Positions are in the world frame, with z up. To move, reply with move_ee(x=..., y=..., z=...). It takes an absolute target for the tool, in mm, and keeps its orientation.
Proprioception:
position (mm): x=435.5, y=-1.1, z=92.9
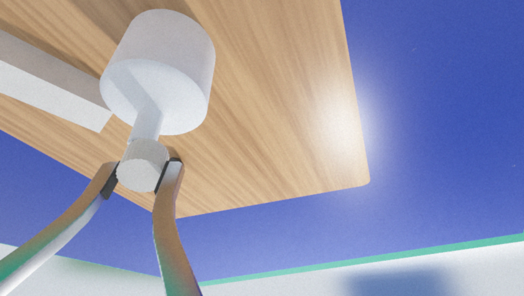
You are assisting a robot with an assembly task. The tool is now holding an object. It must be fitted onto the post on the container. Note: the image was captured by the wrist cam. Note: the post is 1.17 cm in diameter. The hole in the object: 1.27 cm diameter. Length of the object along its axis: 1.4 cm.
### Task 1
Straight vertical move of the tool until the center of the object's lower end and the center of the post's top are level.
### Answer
move_ee(x=435.5, y=-1.1, z=88.2)
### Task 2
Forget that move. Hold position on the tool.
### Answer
move_ee(x=435.5, y=-1.1, z=92.9)
